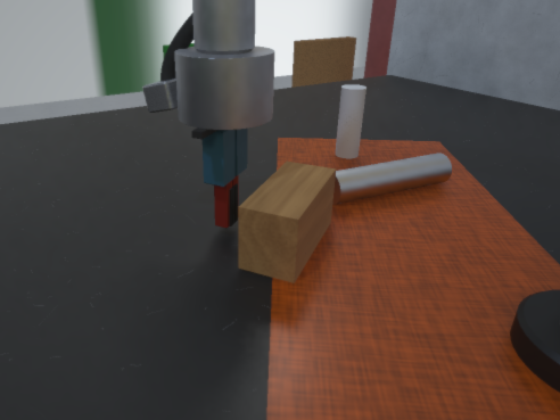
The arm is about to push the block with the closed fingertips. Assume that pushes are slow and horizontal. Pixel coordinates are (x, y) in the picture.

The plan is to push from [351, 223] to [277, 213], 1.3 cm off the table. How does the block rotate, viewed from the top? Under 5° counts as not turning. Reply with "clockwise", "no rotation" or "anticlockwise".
anticlockwise
